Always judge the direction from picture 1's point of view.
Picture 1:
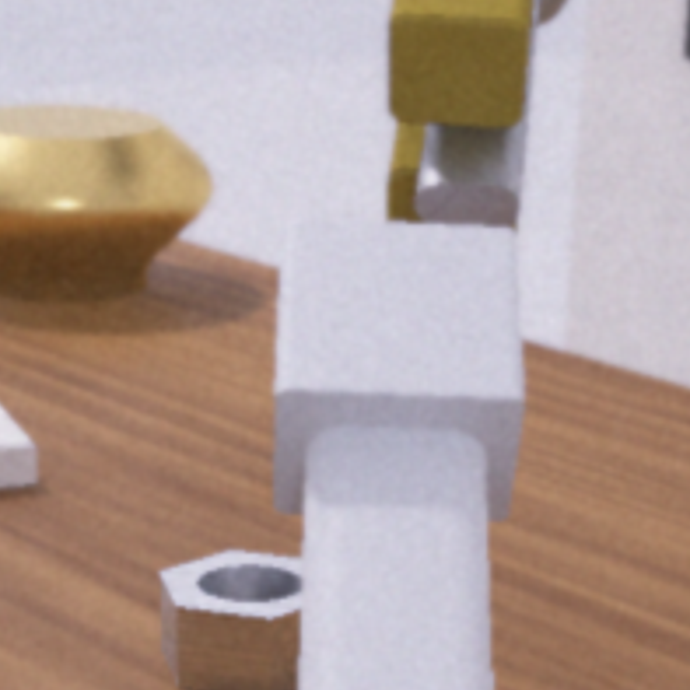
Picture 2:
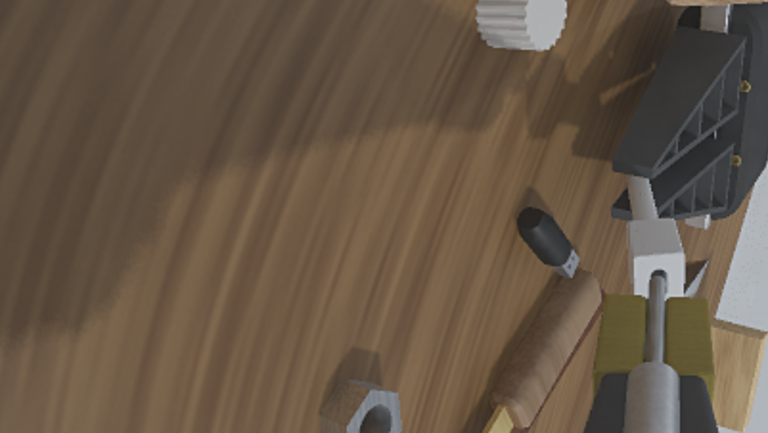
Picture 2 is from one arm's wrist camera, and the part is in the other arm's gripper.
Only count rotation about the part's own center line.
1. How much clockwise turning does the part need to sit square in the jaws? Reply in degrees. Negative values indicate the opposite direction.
-3
